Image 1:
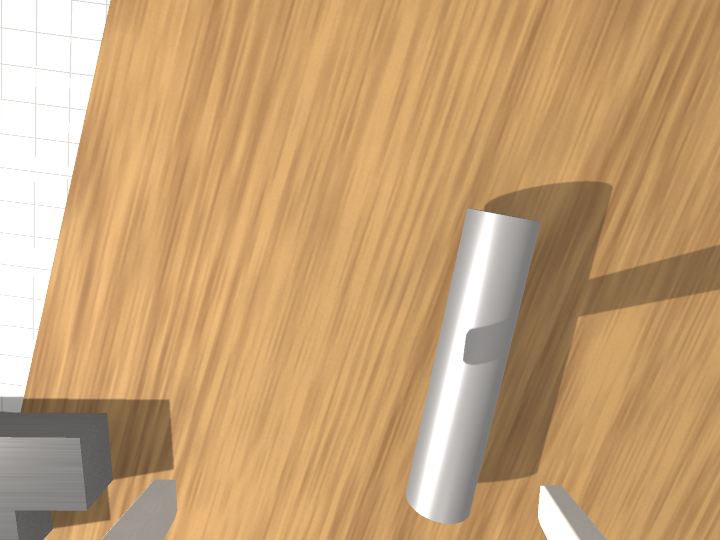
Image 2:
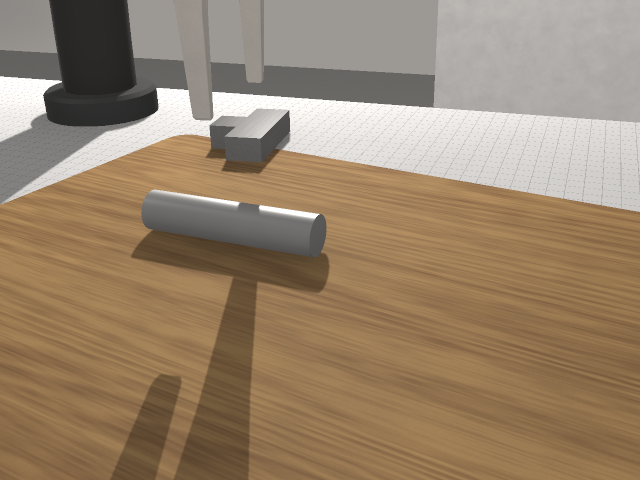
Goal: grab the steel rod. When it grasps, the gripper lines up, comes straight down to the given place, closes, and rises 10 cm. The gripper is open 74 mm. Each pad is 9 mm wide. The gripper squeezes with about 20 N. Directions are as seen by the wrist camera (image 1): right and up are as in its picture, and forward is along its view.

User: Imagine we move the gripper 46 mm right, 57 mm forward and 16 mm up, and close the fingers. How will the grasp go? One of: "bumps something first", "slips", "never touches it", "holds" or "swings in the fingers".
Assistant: holds

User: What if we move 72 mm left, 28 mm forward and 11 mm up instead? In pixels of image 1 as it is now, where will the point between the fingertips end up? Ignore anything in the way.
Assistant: [80, 405]

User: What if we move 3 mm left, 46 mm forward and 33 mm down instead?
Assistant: [346, 536]

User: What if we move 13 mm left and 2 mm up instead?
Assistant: [294, 490]
